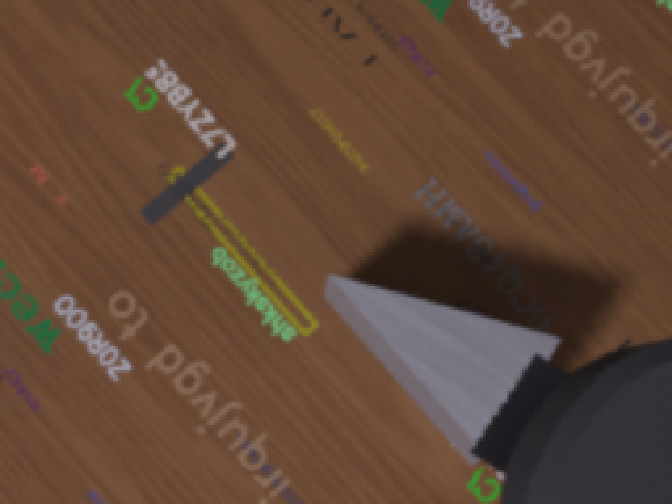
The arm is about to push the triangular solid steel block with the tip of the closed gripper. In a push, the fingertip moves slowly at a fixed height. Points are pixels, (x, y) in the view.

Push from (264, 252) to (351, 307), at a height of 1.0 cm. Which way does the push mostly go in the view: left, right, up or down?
right

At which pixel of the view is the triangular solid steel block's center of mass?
(451, 364)

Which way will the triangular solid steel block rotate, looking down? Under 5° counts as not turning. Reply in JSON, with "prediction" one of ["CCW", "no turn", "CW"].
{"prediction": "no turn"}
